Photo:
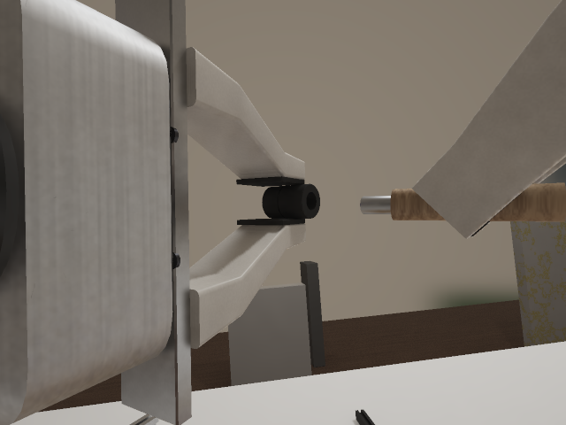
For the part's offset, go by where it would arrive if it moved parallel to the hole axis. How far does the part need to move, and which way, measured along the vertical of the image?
2.5 mm toward the top
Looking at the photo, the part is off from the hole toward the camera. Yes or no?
Yes
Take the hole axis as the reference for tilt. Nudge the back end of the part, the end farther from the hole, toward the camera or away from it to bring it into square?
Toward the camera
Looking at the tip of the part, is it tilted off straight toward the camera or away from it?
Toward
